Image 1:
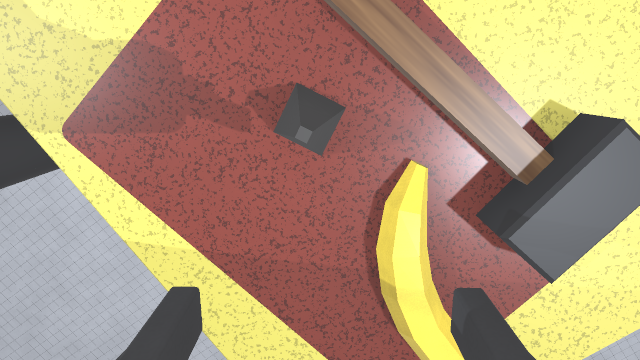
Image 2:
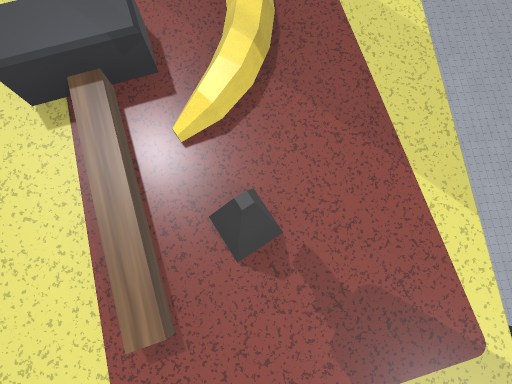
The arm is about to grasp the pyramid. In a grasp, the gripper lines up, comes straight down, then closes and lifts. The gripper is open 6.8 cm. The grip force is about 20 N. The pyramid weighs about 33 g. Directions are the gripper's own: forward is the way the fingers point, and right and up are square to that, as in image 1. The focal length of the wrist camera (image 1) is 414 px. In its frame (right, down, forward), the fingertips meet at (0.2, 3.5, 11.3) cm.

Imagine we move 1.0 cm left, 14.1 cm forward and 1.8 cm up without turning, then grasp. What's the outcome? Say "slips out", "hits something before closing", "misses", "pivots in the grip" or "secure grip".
slips out

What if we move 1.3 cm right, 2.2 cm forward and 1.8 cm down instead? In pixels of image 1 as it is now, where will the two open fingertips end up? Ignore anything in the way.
(264, 321) and (467, 322)

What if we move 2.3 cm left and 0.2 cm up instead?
(118, 303) and (367, 304)
